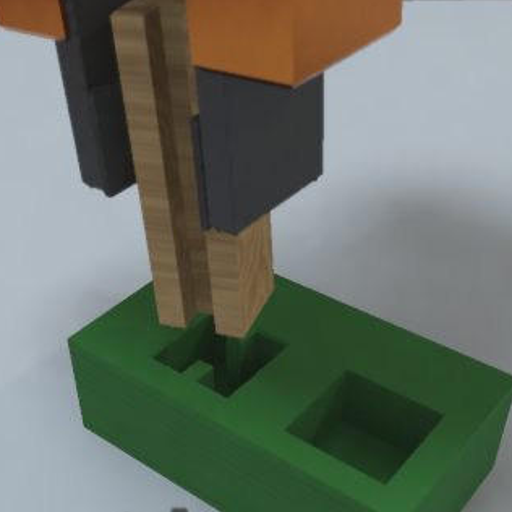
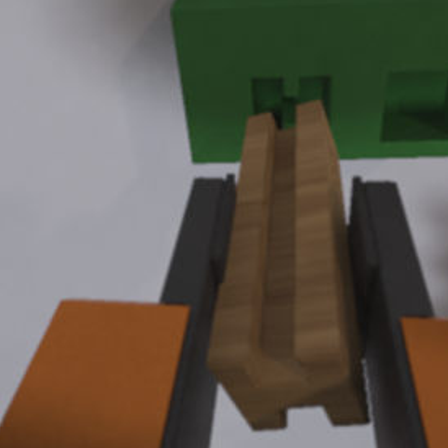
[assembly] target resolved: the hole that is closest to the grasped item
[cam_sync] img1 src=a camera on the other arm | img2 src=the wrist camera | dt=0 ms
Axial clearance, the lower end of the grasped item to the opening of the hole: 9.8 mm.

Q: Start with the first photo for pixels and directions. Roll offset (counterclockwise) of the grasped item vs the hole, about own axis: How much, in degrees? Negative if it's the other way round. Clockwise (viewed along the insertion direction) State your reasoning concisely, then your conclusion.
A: Across its tip, its midline runs from [180, 301] to [257, 314]
Matched to the hole, that would run from [187, 295] to [251, 320]
So it's rolled about 17° counterclockwise
Answer: 17

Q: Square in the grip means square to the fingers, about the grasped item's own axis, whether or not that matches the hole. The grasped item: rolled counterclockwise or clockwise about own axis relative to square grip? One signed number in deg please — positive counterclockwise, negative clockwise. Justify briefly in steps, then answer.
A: Across its tip, its midline runs from [180, 301] to [257, 314]
Square in the fingers, that would run from [187, 295] to [251, 320]
So it's rolled about 17° counterclockwise
Answer: 17

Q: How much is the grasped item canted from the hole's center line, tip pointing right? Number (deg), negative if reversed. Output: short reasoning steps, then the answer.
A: Tip at [218, 307]
30 mm back along its center line: [201, 145]
If it were straight, that would be at [213, 149]
The difference has a component of 11.6 px left
At about 6.58 px/mm, that's 11.6 / 6.58 = 1.8 mm
Its back end leans asin(1.8 / 30) = 3° that way, so its tip points right
Answer: 3

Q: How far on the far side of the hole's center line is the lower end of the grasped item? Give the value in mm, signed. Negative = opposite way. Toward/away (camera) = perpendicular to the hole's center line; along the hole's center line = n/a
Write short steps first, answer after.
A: The first photo: tip at [218, 307], hole at [219, 349]
The second photo: tip at [294, 137], hole at [290, 111]
Let g be the gap along the axis, d the offset away from the first photo's camera, and s the offset to the right in the first photo
s ≈ 0.0 mm
In the first photo it looks 7.4 mm out along the axis: 0.77 g + 0.64 d = 7.4
In the second photo it looks 5.4 mm out along the axis: 0.55 g - 0.69 d - 0.48 s = 5.4
Solving: g = 9.7 mm, d = -0.1 mm
Answer: -0.1

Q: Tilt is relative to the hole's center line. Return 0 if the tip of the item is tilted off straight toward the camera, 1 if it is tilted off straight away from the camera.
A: 0

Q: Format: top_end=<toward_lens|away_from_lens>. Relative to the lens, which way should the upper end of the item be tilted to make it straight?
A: top_end=toward_lens

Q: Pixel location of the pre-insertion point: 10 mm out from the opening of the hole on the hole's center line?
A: [218, 306]

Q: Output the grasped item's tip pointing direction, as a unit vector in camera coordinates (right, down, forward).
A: [0.08, 0.78, 0.62]

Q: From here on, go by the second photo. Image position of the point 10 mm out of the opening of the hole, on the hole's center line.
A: [293, 137]

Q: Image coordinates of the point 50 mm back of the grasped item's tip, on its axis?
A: [291, 385]

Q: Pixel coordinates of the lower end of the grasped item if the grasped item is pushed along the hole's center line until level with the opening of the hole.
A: [291, 112]

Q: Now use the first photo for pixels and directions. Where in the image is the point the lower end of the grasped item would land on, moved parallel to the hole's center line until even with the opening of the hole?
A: [219, 350]
